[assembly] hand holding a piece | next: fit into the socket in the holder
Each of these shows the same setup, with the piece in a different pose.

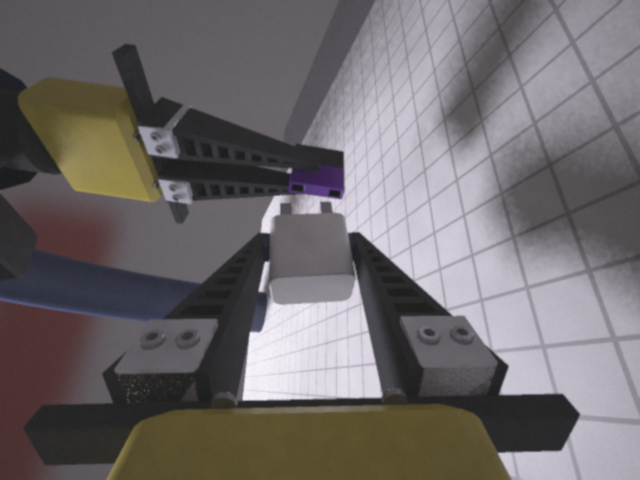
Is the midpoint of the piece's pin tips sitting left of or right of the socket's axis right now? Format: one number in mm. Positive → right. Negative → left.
-5.6

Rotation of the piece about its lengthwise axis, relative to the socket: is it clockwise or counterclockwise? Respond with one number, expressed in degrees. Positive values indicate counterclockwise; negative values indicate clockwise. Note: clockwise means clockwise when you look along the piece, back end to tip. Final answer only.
7

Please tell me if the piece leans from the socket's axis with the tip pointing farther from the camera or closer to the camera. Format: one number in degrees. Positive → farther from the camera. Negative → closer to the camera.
-1
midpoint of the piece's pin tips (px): [305, 204]
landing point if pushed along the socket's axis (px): [307, 189]

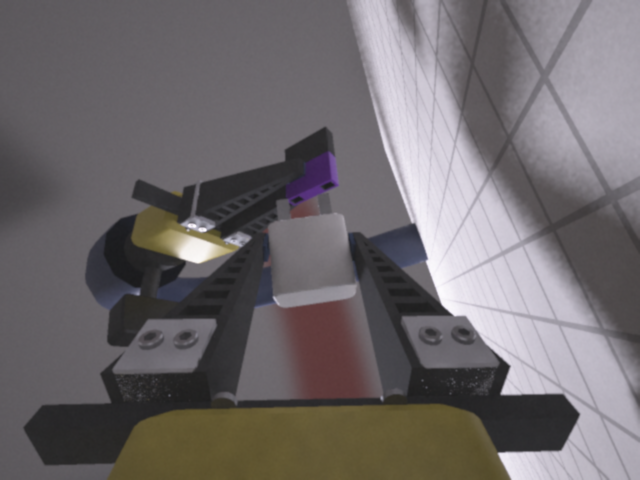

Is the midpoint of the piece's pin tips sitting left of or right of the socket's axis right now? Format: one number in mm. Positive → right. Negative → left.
-5.3

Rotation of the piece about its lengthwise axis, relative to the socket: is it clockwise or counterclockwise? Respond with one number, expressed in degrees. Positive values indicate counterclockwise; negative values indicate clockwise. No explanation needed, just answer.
-32

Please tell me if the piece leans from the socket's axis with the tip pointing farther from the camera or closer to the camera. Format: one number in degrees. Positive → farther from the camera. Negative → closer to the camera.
0
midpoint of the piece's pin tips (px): [302, 198]
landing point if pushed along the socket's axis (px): [301, 184]

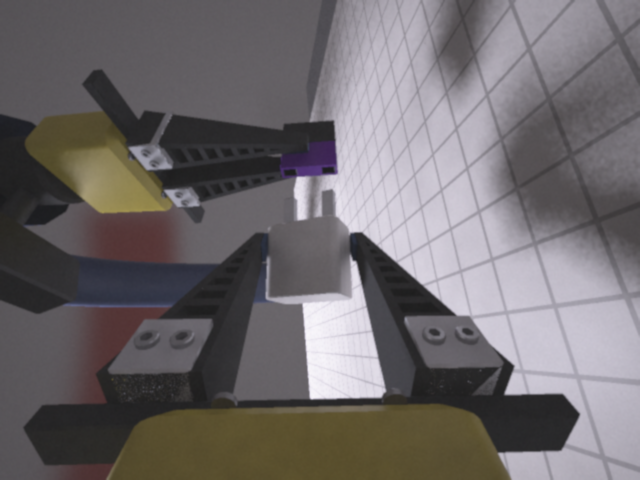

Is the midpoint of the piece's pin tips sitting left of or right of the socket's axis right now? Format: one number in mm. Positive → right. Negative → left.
-0.3

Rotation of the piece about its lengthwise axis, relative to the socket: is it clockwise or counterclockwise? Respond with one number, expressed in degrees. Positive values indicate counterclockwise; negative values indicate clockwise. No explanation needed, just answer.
19

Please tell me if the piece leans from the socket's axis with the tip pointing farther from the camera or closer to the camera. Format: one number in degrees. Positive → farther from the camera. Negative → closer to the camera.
-14
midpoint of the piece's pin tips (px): [309, 195]
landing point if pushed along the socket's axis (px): [309, 168]

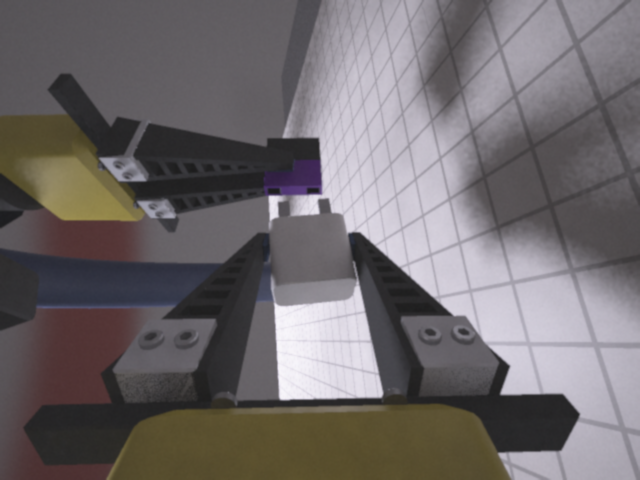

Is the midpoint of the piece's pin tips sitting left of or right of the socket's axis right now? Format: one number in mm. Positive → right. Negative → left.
5.3

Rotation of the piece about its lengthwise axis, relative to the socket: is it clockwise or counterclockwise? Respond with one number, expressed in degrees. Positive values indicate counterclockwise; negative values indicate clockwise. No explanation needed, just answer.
-1

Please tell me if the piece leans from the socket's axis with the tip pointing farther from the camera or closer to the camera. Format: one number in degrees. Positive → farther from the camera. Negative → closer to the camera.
3
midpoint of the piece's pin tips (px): [303, 201]
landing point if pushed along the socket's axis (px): [303, 190]

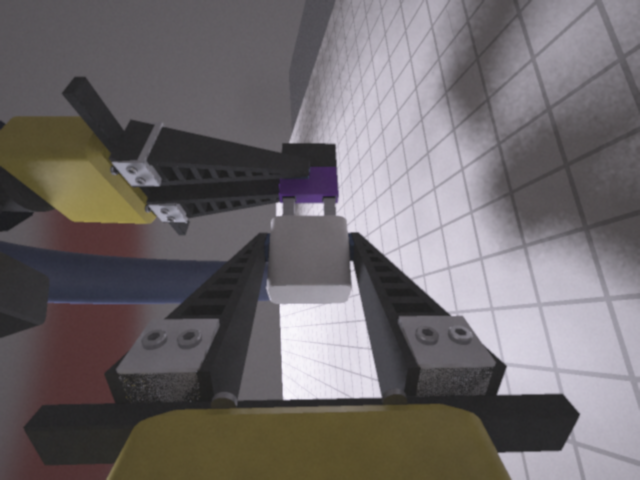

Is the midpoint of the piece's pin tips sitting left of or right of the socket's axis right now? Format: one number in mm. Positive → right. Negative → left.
0.0

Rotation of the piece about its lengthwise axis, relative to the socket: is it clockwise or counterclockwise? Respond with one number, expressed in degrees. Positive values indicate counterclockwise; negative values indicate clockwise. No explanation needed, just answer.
0

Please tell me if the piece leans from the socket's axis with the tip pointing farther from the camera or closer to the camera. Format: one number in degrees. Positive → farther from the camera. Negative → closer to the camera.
0
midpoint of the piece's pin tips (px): [309, 199]
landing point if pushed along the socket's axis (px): [309, 198]

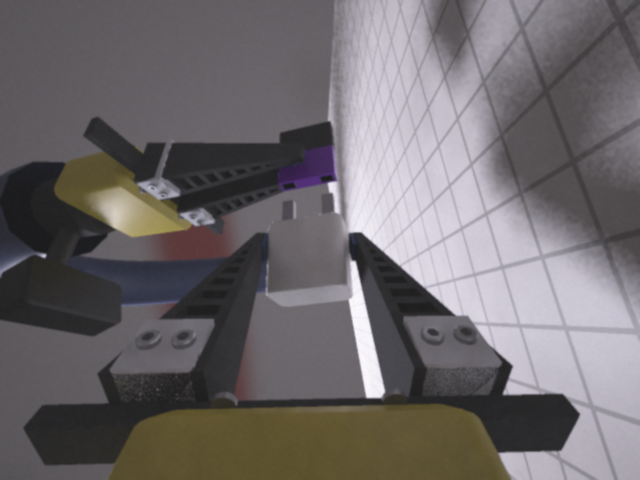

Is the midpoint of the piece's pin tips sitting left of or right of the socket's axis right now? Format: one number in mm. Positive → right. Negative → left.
0.0

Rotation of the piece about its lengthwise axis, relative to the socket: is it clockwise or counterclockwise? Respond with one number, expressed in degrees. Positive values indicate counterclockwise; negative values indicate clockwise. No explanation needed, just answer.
0

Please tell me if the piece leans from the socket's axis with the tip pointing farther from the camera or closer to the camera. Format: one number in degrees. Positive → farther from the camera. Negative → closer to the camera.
0
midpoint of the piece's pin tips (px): [308, 198]
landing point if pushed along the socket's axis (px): [307, 182]

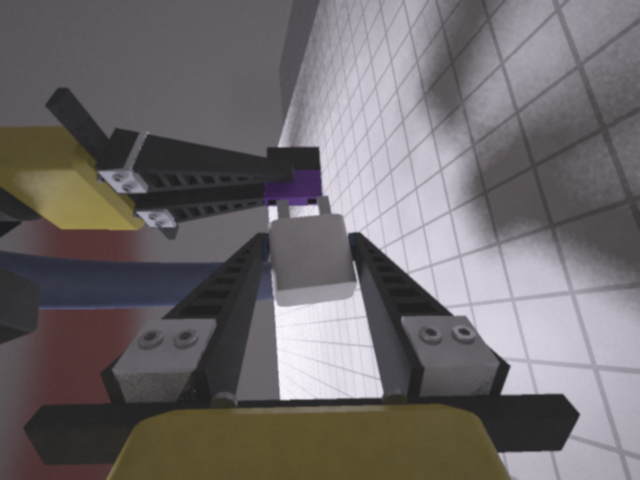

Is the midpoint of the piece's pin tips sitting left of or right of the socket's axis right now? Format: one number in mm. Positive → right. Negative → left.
4.6

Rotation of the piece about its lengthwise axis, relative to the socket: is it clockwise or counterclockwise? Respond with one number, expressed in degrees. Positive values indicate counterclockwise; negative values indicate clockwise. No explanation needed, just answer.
0

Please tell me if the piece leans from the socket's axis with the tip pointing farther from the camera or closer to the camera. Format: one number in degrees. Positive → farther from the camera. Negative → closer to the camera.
-1
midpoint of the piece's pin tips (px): [302, 199]
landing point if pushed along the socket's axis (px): [302, 196]

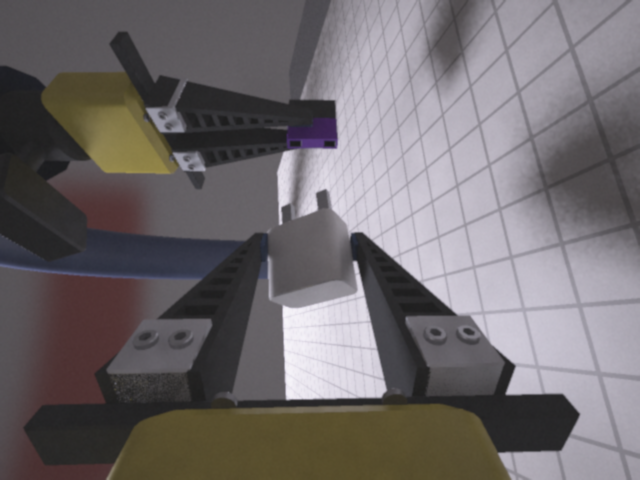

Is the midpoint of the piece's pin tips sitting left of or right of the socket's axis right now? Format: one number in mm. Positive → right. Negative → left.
-4.8

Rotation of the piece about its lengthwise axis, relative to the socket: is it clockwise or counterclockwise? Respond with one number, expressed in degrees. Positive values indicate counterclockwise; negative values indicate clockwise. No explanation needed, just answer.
29

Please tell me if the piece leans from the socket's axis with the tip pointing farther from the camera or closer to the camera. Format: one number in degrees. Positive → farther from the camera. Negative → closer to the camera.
-2
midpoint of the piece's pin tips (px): [304, 199]
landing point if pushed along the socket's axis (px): [304, 137]
